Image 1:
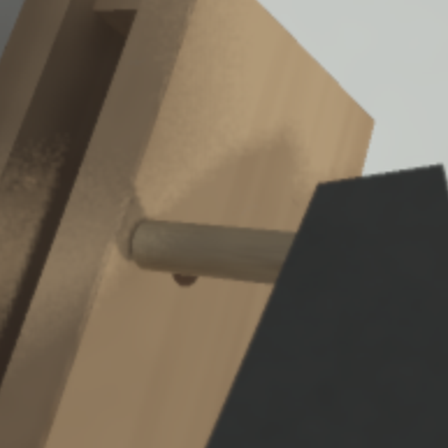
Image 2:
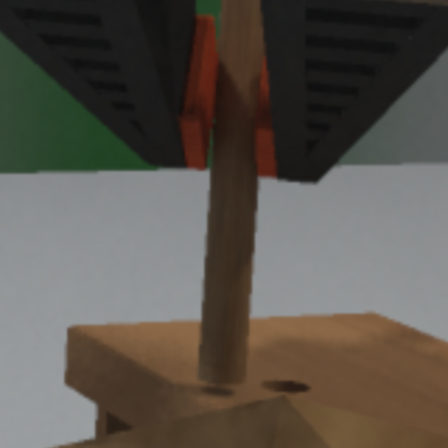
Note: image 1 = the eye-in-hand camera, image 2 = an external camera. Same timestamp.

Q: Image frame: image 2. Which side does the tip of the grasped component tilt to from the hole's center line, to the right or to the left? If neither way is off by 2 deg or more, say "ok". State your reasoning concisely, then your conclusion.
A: Tip at [221, 379]
30 mm back along its center line: [239, 98]
If it were straight, that would be at [239, 98]
The difference has a component of 0.0 px to the right
At about 9.86 px/mm, that's 0.0 / 9.86 = 0.0 mm
Its back end leans asin(0.0 / 30) = 0° that way
Answer: ok
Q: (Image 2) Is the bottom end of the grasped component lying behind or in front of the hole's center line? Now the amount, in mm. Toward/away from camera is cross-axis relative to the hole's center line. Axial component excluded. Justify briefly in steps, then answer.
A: Image 2: tip at [221, 379], hole at [284, 386]
Image 1: tip at [149, 245], hole at [187, 261]
Let g be the gap along the axis, d the offset away from image 2's camera, and s the offset to the right in image 2
s ≈ -6.7 mm
In image 2 it looks 0.2 mm out along the axis: 0.97 g + 0.24 d = 0.2
In image 1 it looks -1.2 mm across the axis (down is positive): -0.71 d + 0.7 s = -1.2
Solving: g = 1.4 mm, d = -4.9 mm
Answer: 4.9 mm in front
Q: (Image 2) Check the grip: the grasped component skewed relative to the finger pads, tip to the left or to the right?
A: Right
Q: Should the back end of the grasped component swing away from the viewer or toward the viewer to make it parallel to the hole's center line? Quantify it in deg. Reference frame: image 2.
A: 0 deg
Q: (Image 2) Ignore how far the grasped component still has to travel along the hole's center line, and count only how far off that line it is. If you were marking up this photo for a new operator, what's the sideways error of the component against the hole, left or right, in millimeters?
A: Left, 6.7 mm
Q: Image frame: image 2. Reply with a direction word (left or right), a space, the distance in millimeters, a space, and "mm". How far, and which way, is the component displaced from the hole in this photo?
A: left 6.7 mm
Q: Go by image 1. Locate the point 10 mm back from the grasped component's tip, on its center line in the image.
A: [231, 253]
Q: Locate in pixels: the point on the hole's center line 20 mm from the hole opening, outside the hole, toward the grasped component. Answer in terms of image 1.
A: [350, 278]
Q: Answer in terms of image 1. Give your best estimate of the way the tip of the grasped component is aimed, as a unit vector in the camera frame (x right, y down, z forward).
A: [-0.89, -0.02, 0.46]
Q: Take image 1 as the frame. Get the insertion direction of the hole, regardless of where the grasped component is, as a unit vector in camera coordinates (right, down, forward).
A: [-0.89, -0.02, 0.46]
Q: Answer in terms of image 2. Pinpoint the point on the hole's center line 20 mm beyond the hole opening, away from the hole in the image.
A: [297, 204]
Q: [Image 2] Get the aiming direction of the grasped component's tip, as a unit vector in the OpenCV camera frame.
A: [-0.02, 0.98, 0.19]
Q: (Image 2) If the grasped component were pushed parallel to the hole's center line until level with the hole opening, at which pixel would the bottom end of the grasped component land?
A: [220, 392]
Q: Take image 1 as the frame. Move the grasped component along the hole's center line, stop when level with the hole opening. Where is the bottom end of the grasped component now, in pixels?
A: [137, 244]
